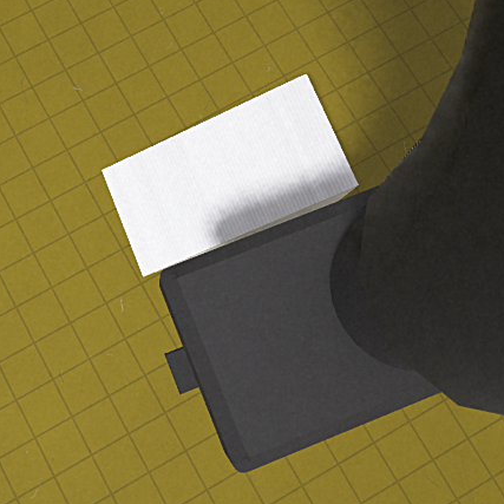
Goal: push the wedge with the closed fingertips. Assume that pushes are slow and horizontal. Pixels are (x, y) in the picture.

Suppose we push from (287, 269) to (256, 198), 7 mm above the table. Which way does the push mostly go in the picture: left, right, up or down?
up

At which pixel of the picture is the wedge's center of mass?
(248, 170)

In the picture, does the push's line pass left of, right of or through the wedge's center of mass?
Through it

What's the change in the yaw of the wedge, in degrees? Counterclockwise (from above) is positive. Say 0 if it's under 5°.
0
